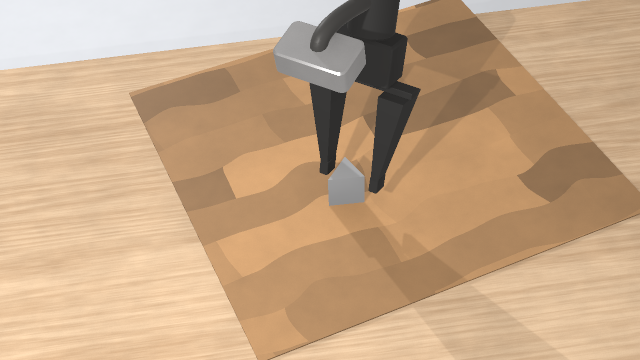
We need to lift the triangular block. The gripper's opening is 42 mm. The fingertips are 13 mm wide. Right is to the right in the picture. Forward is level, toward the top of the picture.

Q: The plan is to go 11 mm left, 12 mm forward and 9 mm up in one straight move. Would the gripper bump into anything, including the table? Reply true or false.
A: true
